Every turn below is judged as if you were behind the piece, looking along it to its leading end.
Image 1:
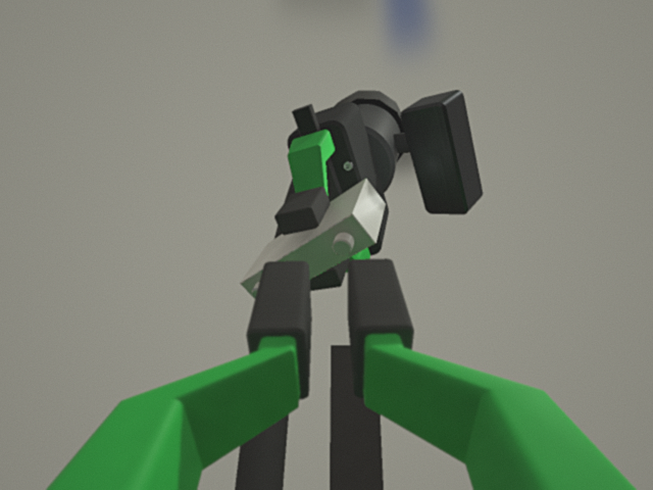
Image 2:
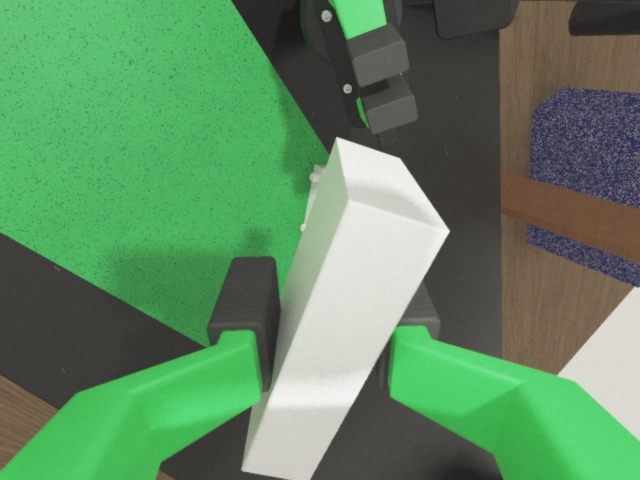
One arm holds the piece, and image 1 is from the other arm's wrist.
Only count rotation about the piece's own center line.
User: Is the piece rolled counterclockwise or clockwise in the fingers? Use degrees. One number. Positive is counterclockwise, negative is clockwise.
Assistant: -20

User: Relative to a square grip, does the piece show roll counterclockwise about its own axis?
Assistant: No
